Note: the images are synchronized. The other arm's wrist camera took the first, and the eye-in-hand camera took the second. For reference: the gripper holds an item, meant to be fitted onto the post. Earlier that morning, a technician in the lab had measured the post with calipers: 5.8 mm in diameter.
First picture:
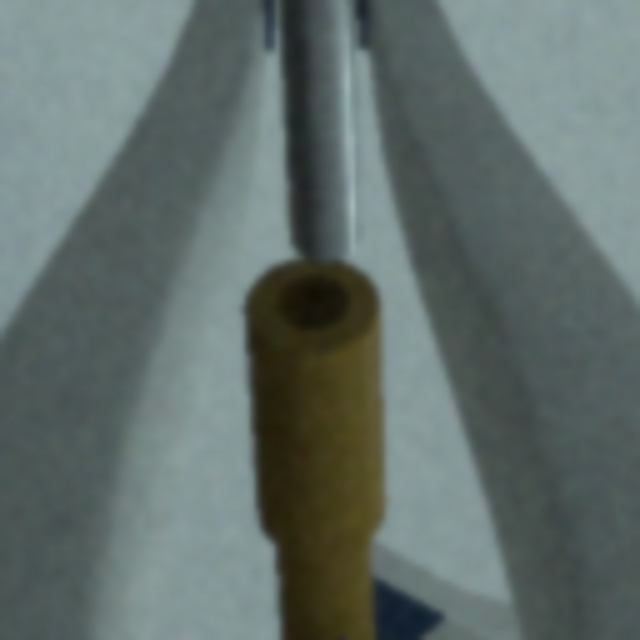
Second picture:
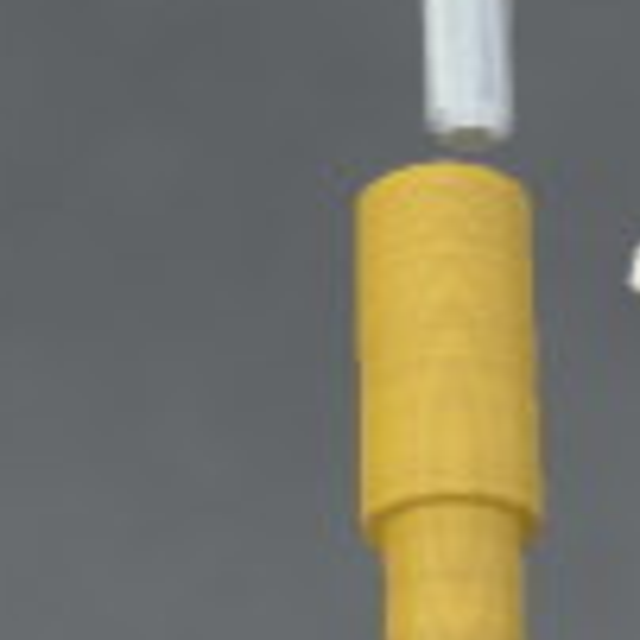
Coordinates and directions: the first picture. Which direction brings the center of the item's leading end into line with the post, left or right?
Right
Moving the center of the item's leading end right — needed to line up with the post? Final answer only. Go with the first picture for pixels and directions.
Yes
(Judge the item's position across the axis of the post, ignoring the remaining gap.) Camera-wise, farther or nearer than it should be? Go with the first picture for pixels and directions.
Nearer
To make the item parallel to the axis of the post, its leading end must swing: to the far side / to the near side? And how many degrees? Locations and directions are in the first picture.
0°
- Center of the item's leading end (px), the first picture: [312, 302]
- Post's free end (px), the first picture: [325, 246]
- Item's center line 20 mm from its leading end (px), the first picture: [320, 480]
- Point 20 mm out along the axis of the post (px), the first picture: [332, 427]
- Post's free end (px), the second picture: [470, 139]
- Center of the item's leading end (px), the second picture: [443, 203]
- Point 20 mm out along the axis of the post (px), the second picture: [479, 416]
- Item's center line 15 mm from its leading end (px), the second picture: [448, 411]
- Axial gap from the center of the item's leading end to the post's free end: 3.9 mm
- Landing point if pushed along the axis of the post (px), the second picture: [441, 151]
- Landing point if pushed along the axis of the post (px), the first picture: [310, 265]
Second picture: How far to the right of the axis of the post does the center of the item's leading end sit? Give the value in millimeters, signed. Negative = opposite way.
-1.9
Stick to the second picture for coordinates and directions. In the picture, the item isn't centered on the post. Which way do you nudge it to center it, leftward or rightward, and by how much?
Rightward, 1.9 mm
